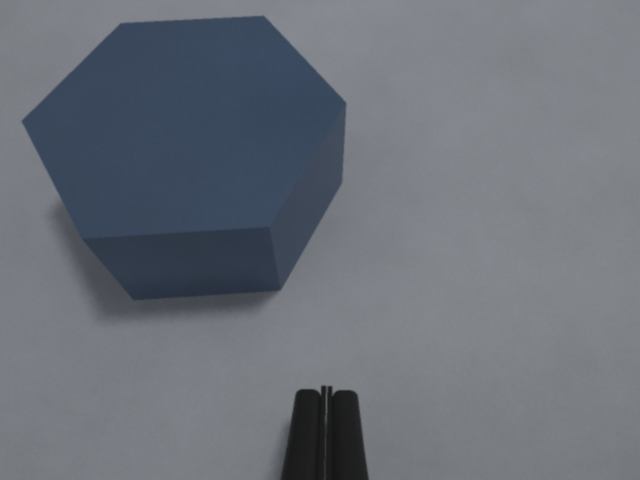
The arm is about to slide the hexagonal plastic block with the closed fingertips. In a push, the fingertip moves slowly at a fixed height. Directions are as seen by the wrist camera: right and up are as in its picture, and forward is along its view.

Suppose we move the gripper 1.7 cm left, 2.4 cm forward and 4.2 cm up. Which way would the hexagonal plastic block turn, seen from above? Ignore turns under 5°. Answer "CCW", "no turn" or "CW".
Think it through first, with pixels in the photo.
The push goes from (326, 419) to (257, 222).
In the photo, it goes mostly up.
The center of mass is at (200, 155). Projected to the push's height, it's at (204, 168).
The push's line passes right of the center of mass.
Pushing up, right of the center of mass, turns it counterclockwise.
Answer: CCW
